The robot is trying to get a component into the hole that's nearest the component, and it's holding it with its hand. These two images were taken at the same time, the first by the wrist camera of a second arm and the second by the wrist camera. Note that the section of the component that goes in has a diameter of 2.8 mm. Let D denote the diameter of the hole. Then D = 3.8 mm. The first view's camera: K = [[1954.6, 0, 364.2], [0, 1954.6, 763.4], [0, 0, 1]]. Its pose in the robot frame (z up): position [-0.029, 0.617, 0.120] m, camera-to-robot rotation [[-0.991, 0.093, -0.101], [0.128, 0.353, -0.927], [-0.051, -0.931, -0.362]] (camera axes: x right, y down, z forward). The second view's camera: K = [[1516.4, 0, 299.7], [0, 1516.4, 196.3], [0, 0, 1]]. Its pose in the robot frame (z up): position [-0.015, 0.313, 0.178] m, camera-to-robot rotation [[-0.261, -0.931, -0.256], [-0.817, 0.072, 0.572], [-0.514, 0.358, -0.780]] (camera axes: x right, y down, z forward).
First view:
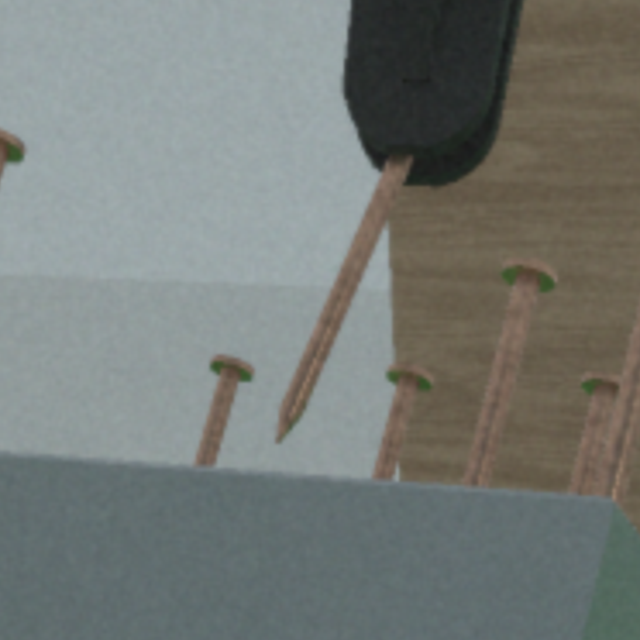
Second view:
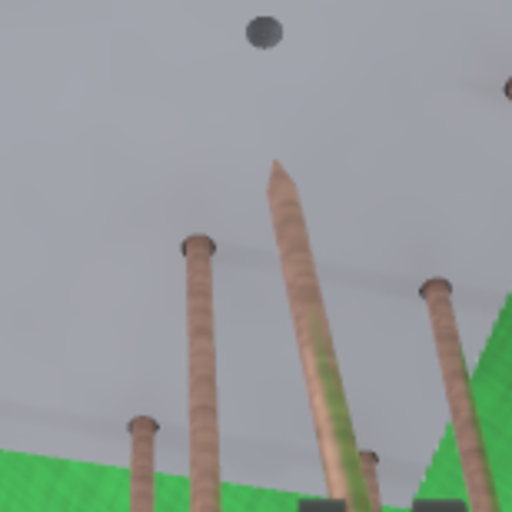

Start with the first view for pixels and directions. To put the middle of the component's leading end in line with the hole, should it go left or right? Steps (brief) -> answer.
Tip at (277, 443), hole at (221, 611)
Gap along the axis ≈ 21.0 mm
Pushed straight in, it lands at (229, 612)
Its miss has a component of 8.7 px right
Scale that way ≈ 8.79 px/mm
Offset = 8.7 / 8.79 = 1.0 mm
Answer: Left
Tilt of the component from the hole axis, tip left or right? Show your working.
Tip at (277, 443)
30 mm back along its center line: (370, 228)
If it were straight, that would be at (341, 212)
The difference has a component of 32.1 px right
At about 8.4 px/mm, that's 32.1 / 8.4 = 3.8 mm
Its back end leans asin(3.8 / 30) = 7° that way, so its tip points left
Answer: Left
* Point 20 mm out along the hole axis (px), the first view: (266, 450)
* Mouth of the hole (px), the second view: (264, 32)
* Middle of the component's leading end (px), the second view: (275, 160)
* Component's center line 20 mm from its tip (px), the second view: (310, 324)
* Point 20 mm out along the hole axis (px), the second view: (276, 144)
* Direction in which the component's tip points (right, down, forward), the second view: [-0.15, -0.66, 0.73]
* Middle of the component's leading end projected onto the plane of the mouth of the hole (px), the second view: (262, 42)
